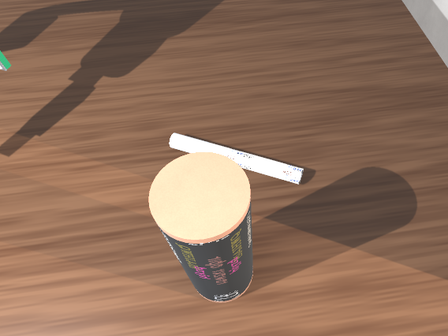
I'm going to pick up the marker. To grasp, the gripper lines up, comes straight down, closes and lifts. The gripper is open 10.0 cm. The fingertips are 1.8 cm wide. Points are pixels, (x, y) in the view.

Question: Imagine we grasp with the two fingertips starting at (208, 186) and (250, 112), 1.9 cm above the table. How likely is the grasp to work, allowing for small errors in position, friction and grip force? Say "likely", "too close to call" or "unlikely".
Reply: unlikely
